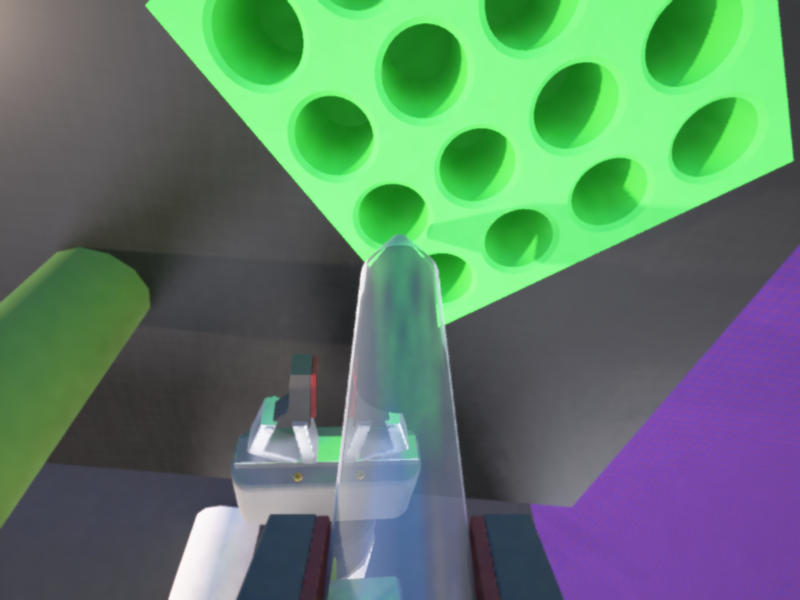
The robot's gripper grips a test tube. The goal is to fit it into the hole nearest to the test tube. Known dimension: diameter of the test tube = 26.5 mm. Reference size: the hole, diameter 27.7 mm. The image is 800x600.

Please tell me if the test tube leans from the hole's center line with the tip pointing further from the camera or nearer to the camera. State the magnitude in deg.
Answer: 0°
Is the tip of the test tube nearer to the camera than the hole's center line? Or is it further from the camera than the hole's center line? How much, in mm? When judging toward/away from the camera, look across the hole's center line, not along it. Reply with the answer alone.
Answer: Further, 5.2 mm
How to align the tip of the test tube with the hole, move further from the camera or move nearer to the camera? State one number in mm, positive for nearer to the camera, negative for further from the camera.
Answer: +5.2
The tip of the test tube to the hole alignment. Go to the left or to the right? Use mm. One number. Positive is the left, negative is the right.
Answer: +2.7
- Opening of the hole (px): (393, 219)
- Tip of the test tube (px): (399, 241)
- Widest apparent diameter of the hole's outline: 71 px
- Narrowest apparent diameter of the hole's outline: 63 px
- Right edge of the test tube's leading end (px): (408, 241)
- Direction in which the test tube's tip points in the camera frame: [0.00, -0.63, 0.78]
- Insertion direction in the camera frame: [0.00, -0.63, 0.78]
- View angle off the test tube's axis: 31°
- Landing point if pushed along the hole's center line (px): (399, 230)
